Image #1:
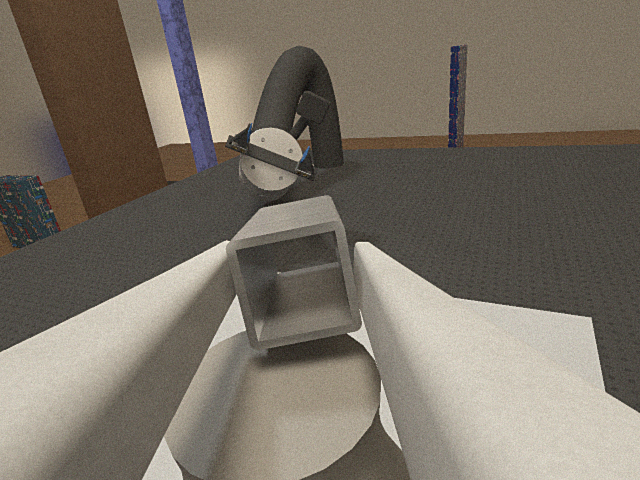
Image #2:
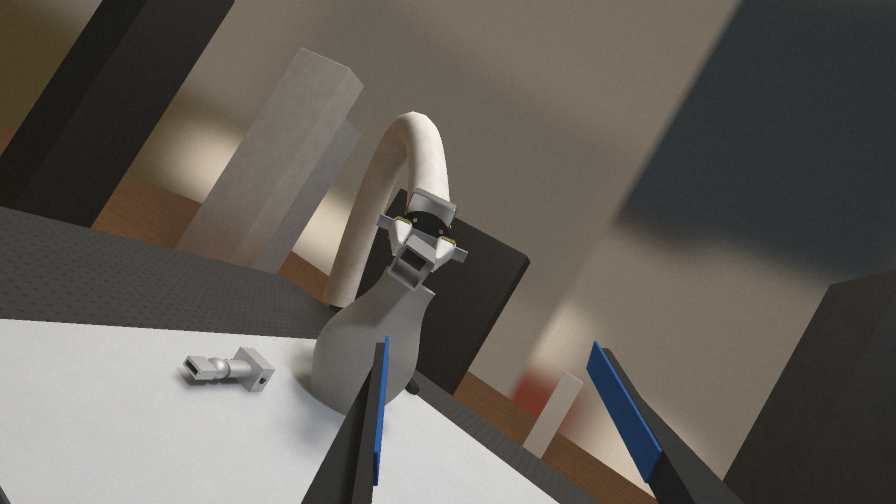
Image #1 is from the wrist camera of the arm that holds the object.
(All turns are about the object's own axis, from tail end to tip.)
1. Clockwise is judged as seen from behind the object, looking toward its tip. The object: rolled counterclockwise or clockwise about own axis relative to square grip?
counterclockwise

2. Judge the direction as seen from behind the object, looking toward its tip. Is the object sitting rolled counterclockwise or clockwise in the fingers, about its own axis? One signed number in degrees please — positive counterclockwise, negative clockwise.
+11.8

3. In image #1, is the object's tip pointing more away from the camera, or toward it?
away
